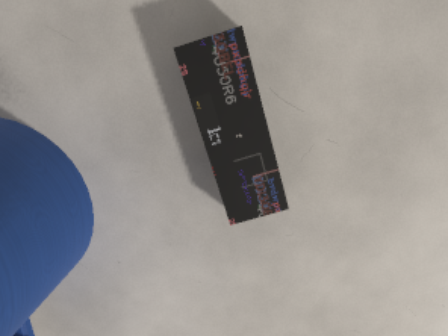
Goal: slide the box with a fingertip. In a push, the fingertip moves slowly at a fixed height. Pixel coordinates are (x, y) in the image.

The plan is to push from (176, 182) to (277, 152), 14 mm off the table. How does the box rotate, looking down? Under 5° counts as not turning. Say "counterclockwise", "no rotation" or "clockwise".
counterclockwise

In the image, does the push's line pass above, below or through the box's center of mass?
Below it

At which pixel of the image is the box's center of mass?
(236, 131)

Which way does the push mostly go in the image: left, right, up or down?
right
